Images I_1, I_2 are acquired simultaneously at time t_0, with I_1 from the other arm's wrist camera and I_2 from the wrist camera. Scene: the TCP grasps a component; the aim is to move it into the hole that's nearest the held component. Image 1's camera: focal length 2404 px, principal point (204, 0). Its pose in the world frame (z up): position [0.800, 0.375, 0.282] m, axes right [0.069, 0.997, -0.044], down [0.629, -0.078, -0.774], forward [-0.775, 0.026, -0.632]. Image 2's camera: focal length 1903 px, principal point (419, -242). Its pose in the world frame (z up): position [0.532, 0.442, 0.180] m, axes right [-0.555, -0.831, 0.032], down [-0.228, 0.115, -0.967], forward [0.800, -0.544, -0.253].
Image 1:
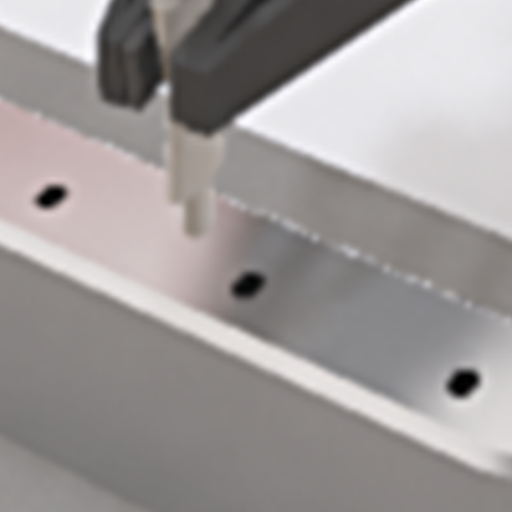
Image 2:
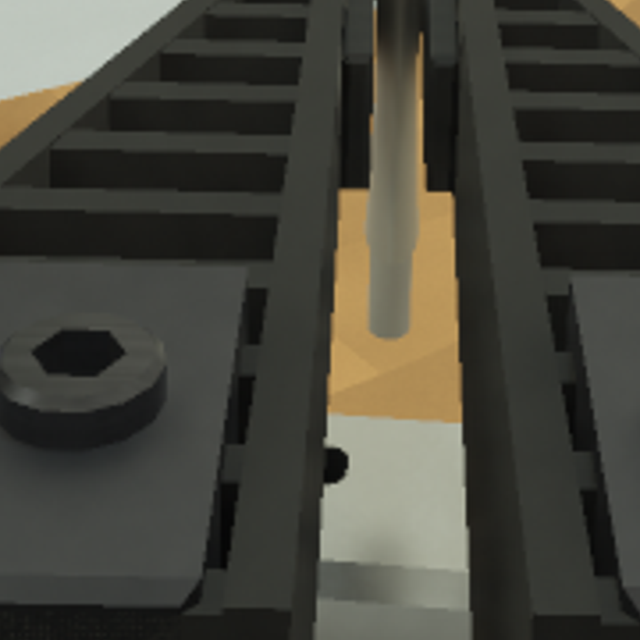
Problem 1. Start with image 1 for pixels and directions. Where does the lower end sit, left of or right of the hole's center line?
left
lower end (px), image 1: (198, 224)
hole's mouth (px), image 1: (247, 285)
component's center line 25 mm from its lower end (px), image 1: (186, 35)
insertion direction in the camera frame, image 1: [0.04, 0.77, 0.63]
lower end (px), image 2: (388, 323)
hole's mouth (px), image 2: (325, 465)
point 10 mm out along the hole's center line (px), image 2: (328, 331)
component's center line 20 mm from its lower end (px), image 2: (397, 46)
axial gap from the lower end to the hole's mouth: 0.92 cm
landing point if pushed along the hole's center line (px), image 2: (385, 444)
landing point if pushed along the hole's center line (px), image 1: (202, 288)
